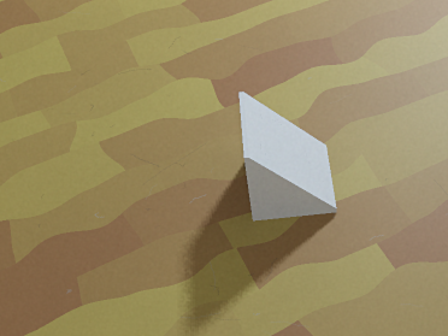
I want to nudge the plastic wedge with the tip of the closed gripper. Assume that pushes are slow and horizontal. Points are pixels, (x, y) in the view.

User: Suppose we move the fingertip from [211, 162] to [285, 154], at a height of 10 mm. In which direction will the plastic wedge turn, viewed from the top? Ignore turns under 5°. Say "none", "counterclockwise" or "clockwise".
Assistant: clockwise
